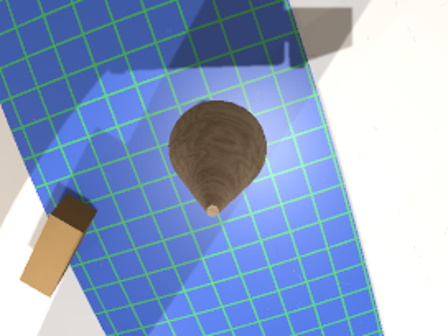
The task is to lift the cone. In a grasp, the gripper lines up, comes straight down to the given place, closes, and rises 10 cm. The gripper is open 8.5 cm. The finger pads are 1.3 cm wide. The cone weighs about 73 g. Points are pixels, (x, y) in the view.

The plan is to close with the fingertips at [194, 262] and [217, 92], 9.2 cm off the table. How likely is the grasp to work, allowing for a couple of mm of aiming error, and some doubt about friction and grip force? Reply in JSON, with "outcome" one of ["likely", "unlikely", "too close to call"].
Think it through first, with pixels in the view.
Way in: clear.
The fingers overlap it by 1.5 cm from their tips.
Width at the pads: 1.4 cm
Once gripped, the pads press on it about 15° from head-on.
Weight: about 73 g
Center of mass: [216, 161], 0.2 cm horizontally from the middle of where it's gripped
The pads can hold that.
Answer: {"outcome": "likely"}
